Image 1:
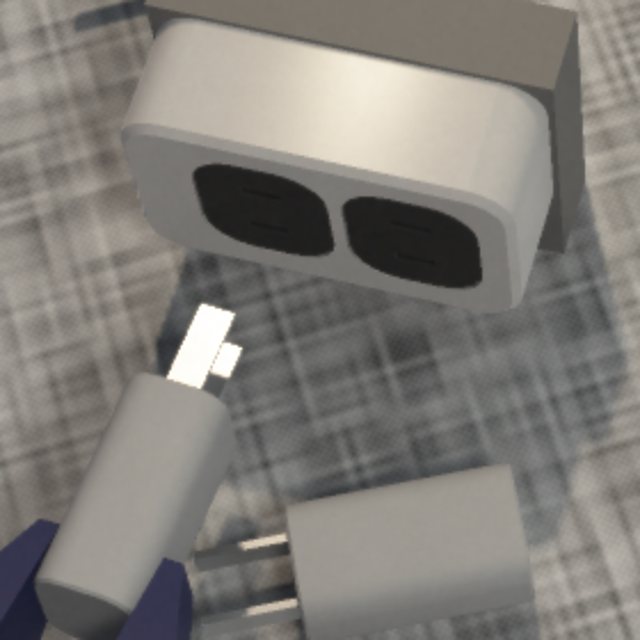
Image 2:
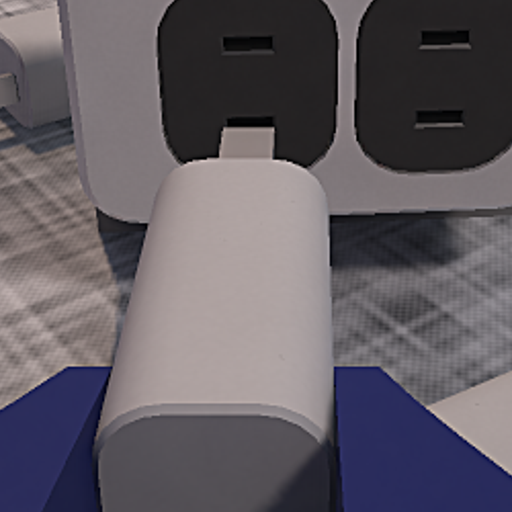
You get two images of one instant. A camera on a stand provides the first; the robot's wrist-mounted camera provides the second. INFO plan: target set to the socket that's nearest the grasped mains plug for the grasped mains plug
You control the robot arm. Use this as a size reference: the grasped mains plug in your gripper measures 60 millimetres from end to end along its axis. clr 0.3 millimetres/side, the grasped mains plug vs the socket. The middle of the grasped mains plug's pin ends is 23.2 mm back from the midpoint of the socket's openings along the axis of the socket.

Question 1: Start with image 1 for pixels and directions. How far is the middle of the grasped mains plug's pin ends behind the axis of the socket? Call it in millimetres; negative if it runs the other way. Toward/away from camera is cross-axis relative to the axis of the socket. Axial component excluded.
1.7
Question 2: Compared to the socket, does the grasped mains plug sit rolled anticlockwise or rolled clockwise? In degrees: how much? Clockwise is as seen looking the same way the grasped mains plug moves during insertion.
0.0 degrees
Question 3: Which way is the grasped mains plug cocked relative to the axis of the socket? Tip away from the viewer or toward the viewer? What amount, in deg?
away, 1.6 degrees
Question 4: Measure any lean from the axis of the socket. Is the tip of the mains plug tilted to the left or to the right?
The tip is tilted to the right.
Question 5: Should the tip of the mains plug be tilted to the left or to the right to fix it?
The tip should be tilted to the left.
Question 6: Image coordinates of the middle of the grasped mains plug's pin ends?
x=222, y=326
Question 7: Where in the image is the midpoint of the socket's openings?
x=263, y=211
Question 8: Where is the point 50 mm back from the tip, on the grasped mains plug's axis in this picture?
x=111, y=569
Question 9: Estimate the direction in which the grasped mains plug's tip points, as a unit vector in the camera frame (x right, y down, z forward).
[0.33, -0.80, 0.50]
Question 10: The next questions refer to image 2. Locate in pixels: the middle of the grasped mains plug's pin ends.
x=250, y=177
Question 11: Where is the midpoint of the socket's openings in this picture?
x=249, y=86
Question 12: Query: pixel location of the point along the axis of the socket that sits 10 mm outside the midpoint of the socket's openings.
x=251, y=118
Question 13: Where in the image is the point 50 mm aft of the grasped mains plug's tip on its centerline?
x=224, y=444
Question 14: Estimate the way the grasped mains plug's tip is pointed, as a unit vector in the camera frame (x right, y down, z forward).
[0.00, -0.49, 0.87]
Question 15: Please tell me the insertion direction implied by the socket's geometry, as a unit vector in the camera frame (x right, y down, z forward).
[-0.08, -0.53, 0.84]
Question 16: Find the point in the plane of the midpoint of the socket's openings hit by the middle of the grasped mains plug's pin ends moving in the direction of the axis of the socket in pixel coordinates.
x=244, y=96
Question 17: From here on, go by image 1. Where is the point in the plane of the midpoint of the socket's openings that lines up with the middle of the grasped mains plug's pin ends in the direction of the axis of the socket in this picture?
x=261, y=215
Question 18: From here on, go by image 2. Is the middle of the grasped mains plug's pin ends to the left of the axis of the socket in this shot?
yes
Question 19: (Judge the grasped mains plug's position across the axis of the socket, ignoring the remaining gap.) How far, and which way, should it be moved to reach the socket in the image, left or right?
0.8 mm right
